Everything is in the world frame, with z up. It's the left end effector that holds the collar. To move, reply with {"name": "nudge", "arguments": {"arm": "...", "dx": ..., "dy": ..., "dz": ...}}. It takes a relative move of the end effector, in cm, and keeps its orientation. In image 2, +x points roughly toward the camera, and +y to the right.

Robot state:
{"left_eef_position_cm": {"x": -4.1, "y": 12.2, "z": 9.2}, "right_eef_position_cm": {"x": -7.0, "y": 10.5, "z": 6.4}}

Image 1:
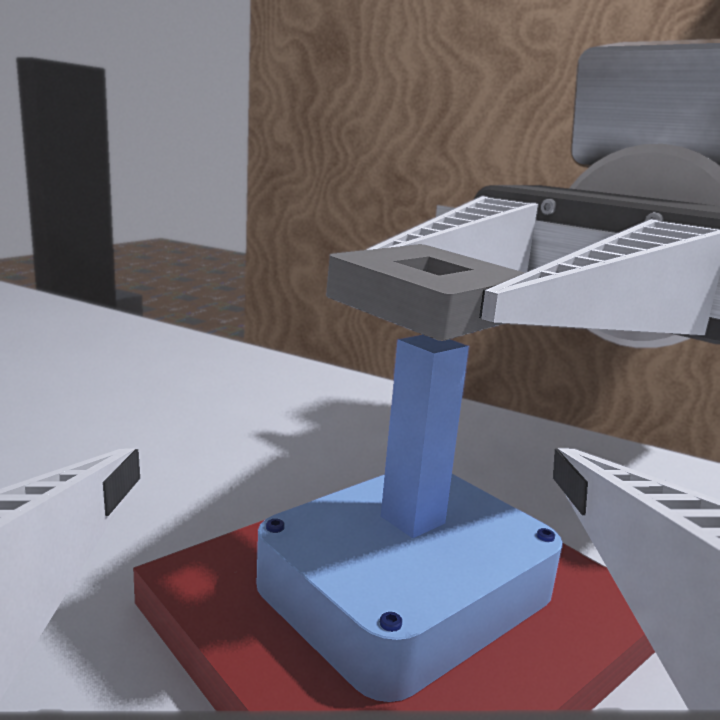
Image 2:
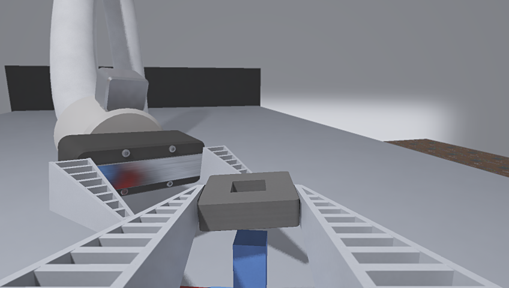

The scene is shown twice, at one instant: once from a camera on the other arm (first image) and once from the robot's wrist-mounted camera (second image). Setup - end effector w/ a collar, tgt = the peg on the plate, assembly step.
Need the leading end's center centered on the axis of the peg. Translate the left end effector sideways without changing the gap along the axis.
{"name": "nudge", "arguments": {"arm": "left", "dx": 0.4, "dy": 0.1, "dz": 0.0}}

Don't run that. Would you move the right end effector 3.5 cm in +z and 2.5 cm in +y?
{"name": "nudge", "arguments": {"arm": "right", "dx": 0.0, "dy": 2.5, "dz": 3.5}}
